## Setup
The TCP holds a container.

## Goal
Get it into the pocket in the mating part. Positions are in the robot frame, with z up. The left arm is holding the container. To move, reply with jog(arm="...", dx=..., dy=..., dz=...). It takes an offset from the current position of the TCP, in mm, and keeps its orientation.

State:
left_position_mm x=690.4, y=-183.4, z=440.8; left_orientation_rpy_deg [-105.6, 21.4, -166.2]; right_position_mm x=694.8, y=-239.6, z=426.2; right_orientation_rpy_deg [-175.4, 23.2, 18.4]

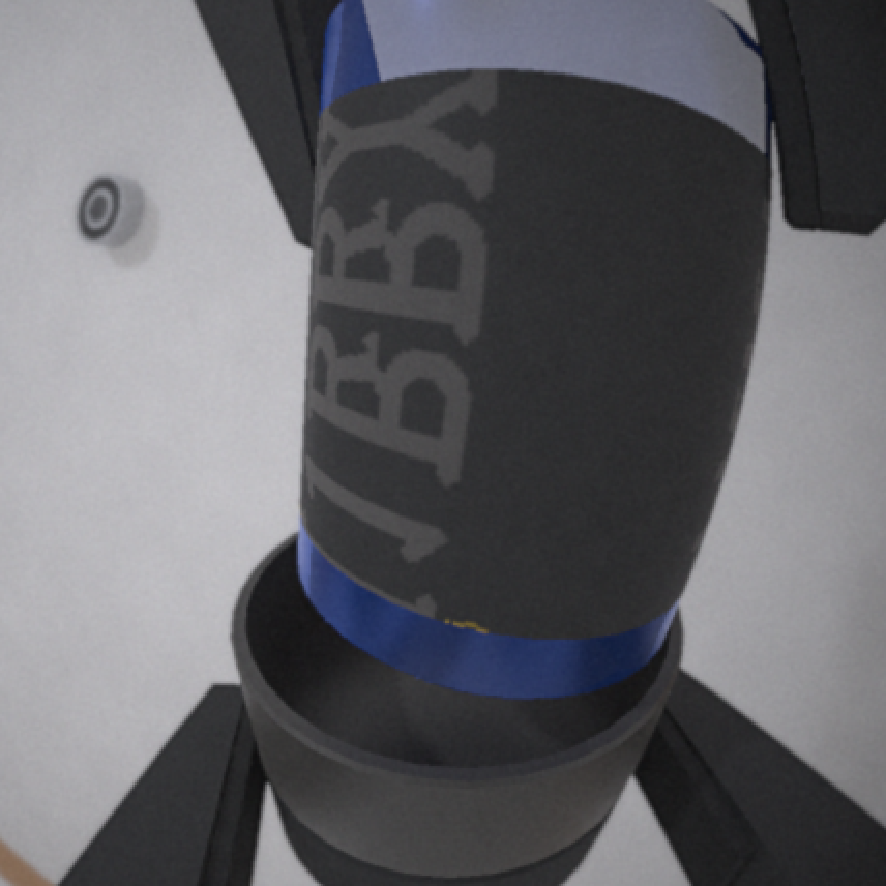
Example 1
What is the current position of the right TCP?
x=694.8, y=-239.6, z=426.2

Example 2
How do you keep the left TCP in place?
jog(arm="left", dx=0.0, dy=0.0, dz=0.0)
